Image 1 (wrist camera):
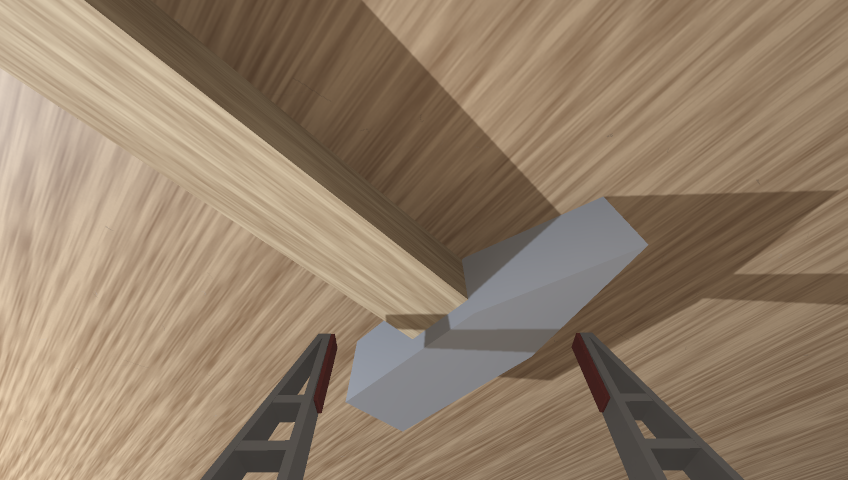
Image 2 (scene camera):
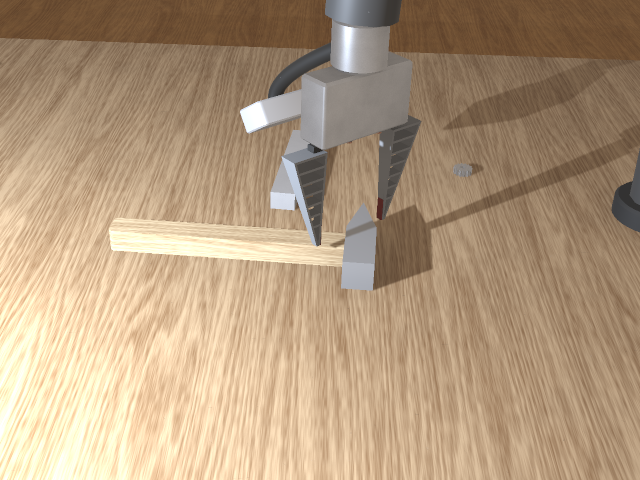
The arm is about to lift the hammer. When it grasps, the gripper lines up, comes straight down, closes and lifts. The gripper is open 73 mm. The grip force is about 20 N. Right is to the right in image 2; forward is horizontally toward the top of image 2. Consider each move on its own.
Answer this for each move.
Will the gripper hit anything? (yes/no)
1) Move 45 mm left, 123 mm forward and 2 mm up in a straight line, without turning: no
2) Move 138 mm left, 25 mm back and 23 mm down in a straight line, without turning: yes
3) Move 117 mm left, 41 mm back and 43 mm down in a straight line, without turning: yes
